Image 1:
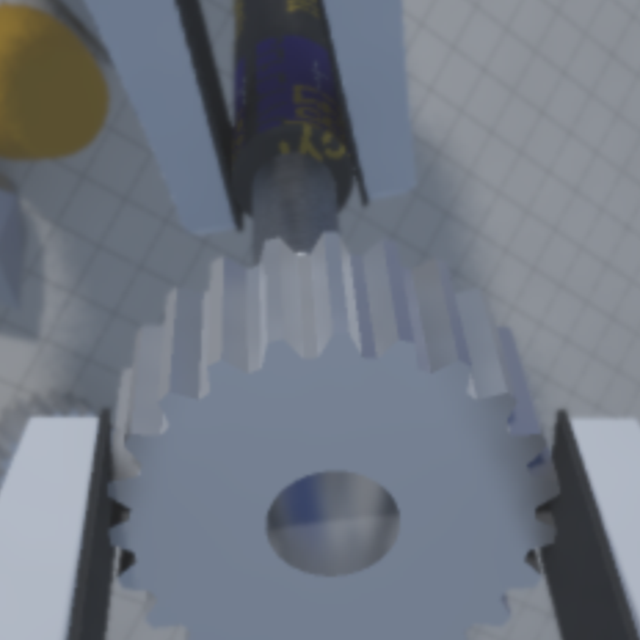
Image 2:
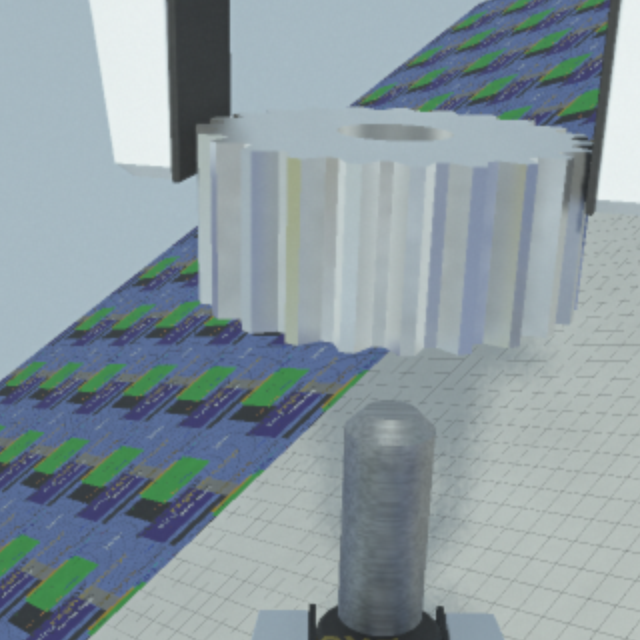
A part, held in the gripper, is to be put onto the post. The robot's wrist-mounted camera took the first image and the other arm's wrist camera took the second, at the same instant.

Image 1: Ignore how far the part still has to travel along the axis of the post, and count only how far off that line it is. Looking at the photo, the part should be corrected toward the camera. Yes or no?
Yes
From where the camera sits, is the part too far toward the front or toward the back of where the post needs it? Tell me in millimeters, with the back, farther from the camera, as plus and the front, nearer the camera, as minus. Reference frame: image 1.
+5 mm
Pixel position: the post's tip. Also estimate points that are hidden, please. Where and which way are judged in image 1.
(300, 304)
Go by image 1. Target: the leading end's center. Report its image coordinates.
(323, 410)
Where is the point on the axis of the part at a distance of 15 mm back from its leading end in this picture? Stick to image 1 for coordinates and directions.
(332, 518)
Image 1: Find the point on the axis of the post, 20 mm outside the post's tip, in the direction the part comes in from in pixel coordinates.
(308, 430)
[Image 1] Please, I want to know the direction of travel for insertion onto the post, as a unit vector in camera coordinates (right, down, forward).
[-0.03, -0.45, 0.89]
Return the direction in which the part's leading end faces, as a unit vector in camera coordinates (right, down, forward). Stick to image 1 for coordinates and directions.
[-0.03, -0.45, 0.89]
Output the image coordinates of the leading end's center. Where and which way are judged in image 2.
(386, 293)
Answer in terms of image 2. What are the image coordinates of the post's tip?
(391, 409)
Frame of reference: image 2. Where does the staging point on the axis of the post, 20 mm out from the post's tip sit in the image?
(402, 209)
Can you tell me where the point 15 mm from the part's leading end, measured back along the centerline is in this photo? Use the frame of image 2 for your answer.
(394, 140)
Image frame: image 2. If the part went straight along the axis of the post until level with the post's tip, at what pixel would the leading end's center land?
(381, 390)
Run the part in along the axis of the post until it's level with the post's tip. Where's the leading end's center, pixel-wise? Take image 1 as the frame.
(318, 346)
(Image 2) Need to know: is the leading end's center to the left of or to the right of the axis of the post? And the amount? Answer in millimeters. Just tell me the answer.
left, 1 mm
